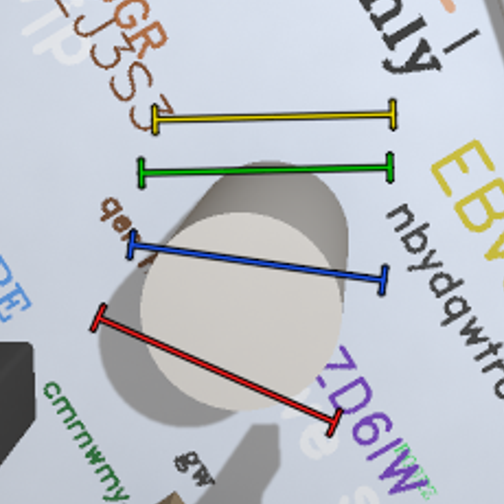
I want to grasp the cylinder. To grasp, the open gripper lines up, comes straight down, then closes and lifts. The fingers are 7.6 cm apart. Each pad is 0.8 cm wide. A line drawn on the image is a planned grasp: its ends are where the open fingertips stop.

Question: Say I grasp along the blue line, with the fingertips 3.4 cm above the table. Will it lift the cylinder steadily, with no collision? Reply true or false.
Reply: true
